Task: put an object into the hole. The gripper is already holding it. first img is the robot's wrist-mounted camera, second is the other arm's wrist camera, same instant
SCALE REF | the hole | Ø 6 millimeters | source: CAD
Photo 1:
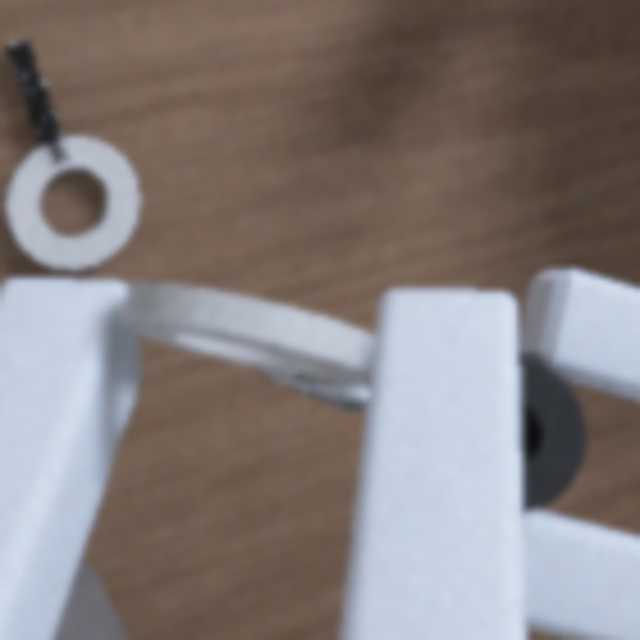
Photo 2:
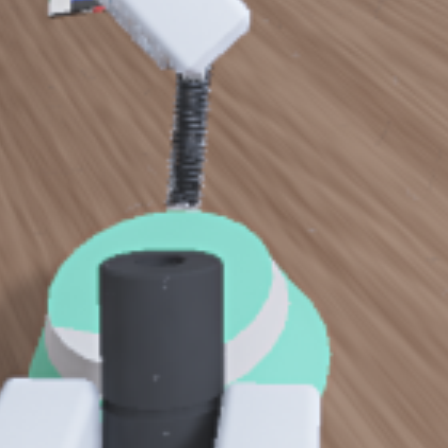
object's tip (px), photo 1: (356, 386)
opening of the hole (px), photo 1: (512, 433)
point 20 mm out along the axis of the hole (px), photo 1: (518, 437)
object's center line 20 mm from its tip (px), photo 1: (282, 350)
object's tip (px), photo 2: (183, 208)
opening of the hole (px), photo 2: (160, 260)
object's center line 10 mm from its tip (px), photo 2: (189, 135)
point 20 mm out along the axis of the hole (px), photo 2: (156, 90)
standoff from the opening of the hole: 3.6 mm
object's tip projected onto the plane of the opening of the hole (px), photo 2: (183, 235)
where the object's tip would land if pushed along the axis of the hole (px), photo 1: (359, 386)
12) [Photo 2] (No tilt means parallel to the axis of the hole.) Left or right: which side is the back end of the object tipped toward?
Right
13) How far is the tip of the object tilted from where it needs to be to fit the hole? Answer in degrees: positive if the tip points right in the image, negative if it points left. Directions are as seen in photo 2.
-6°
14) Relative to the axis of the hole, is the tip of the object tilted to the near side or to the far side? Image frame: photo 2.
near side
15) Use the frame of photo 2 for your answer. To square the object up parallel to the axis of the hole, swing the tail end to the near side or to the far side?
near side
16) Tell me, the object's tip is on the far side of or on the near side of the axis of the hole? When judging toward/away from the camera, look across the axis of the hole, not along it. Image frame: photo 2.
far side
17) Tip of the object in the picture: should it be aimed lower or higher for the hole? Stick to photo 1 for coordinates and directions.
higher
